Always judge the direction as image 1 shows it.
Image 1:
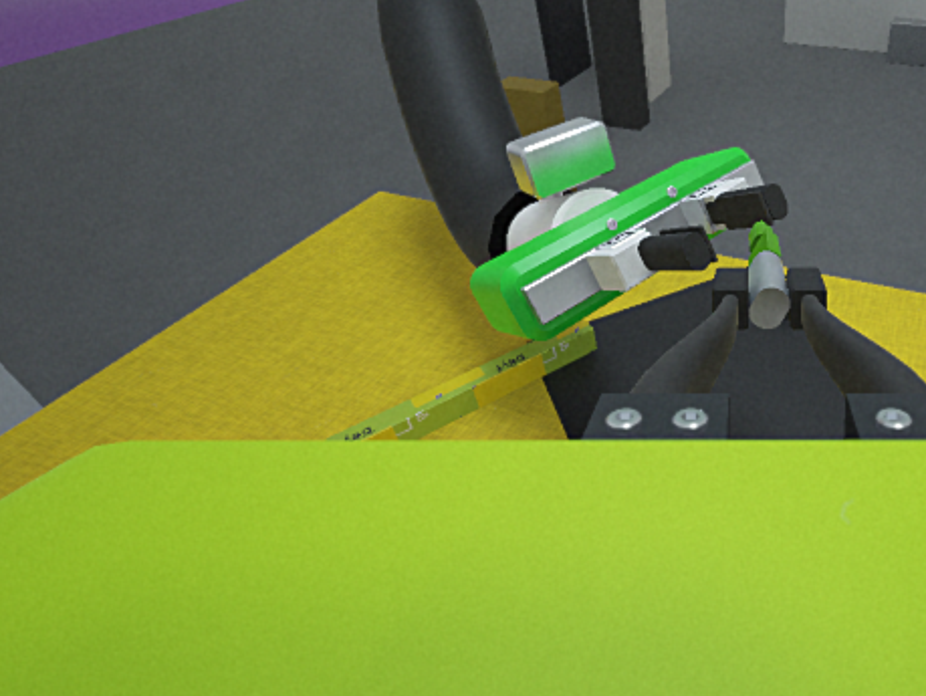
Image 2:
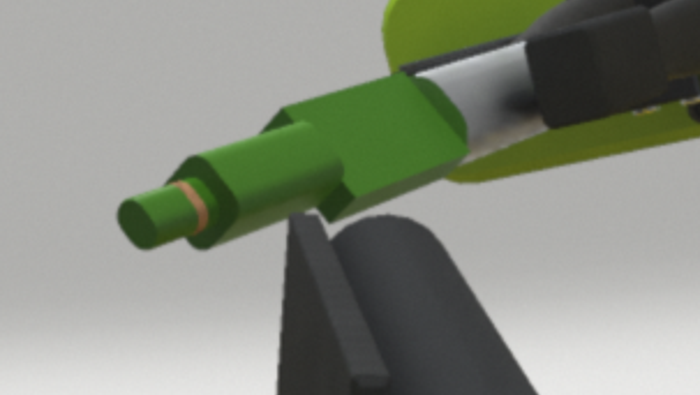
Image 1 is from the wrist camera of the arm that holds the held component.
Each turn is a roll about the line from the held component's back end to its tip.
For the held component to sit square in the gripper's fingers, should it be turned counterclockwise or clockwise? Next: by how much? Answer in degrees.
counterclockwise, 29 degrees

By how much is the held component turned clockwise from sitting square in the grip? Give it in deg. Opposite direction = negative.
29
